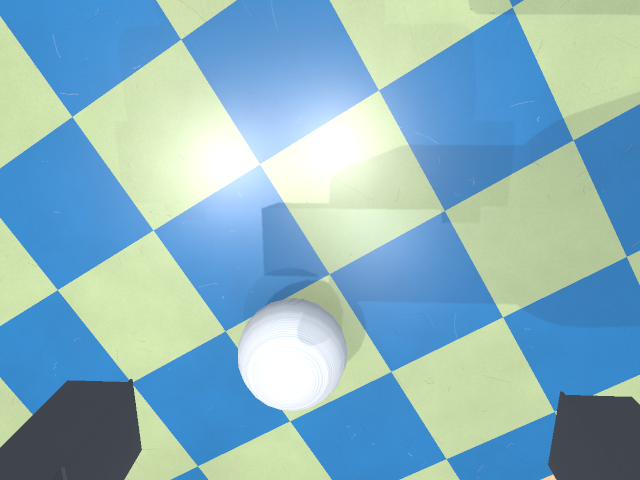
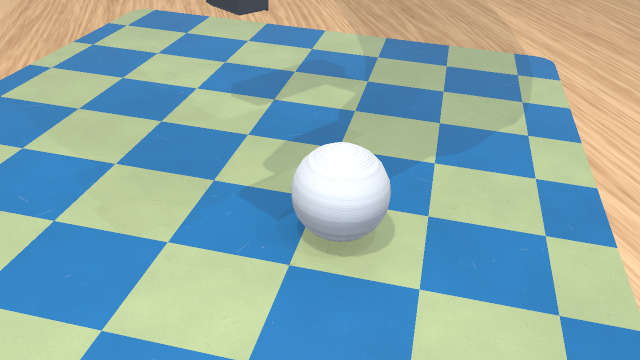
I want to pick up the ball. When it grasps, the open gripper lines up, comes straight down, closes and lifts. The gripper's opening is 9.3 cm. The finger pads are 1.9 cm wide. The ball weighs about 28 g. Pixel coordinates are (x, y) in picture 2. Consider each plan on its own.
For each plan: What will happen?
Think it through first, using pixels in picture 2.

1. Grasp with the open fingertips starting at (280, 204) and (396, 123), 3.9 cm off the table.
Way in: clear.
The fingers overlap it by 0.5 cm from their tips.
They meet a corner or a slope.
That's too steep for friction to hold.
Answer: It slips out of the fingers as they lift.

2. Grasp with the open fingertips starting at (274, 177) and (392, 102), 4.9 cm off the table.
Way in: clear.
Between the pads: nothing. They close 0.5 cm short of it.
Answer: The fingers miss it, and close on air.

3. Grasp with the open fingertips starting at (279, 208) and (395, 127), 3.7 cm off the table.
Way in: clear.
The fingers overlap it by 0.8 cm from their tips.
They meet a corner or a slope.
That's too steep for friction to hold.
Answer: It slips out of the fingers as they lift.

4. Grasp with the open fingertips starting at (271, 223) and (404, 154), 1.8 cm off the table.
Way in: clear.
The fingers overlap it by 2.6 cm from their tips.
Width at the pads: 4.3 cm
Once gripped, the pads press on it head-on.
Weight: about 28 g
Center of mass: (340, 191), 0.6 cm horizontally from the middle of where it's gripped
The pads can hold that.
Answer: It's held firmly, and lifts cleanly.

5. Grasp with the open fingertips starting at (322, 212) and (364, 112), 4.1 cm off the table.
Way in: clear.
The fingers overlap it by 0.3 cm from their tips.
They meet a corner or a slope.
That's too steep for friction to hold.
Answer: It slips out of the fingers as they lift.
